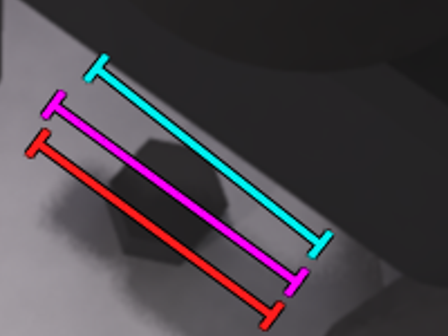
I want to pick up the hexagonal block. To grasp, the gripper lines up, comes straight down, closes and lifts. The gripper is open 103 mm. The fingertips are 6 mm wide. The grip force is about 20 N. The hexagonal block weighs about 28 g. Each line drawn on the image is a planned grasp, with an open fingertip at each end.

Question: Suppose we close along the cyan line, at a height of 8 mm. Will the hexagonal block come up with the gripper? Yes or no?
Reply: No
